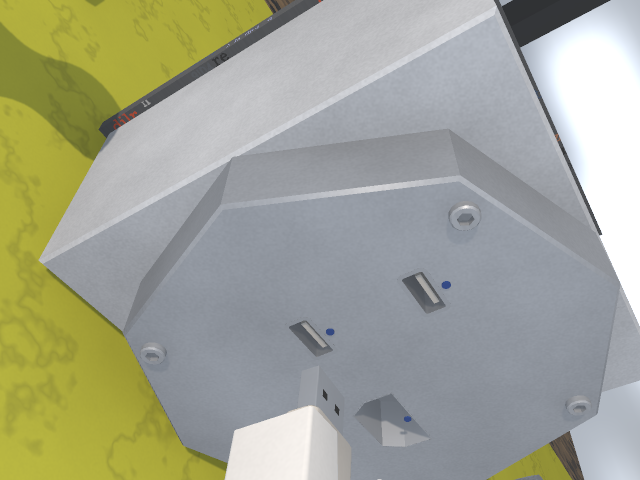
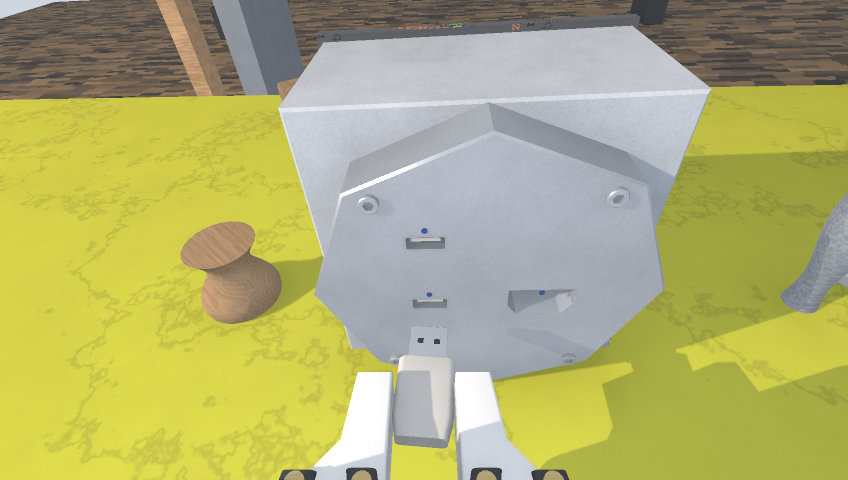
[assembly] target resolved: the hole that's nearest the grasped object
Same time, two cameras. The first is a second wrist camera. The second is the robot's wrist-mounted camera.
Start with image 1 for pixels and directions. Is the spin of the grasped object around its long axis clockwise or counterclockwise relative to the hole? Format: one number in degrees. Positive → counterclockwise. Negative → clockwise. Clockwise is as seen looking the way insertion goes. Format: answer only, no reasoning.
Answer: -3
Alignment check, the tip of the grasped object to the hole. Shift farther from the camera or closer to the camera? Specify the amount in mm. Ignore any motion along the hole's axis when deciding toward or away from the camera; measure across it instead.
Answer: 1.6 mm farther
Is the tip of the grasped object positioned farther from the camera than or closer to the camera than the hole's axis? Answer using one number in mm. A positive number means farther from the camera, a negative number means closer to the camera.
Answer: -1.6
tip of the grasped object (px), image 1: (323,384)
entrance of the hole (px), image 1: (311,338)
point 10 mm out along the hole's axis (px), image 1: (309,372)
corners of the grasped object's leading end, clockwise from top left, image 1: (300,370), (319,364), (345,397), (327,403)
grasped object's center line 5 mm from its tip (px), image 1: (321,402)
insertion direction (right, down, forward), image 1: [0.03, -0.64, 0.77]
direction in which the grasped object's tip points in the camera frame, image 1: [0.07, -0.61, 0.79]
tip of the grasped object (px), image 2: (430,330)
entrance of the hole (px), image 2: (430,303)
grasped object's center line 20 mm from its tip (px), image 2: (425,386)
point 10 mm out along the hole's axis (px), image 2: (429,326)
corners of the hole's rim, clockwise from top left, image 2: (412,299), (446,299), (447,307), (413,308)
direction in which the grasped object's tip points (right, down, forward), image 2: [0.08, -0.67, 0.73]
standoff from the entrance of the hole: 14.4 mm
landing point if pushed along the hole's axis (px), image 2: (430,297)
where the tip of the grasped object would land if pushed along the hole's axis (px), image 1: (324,334)
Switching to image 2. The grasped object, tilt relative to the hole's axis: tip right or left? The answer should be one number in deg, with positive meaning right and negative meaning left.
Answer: +3
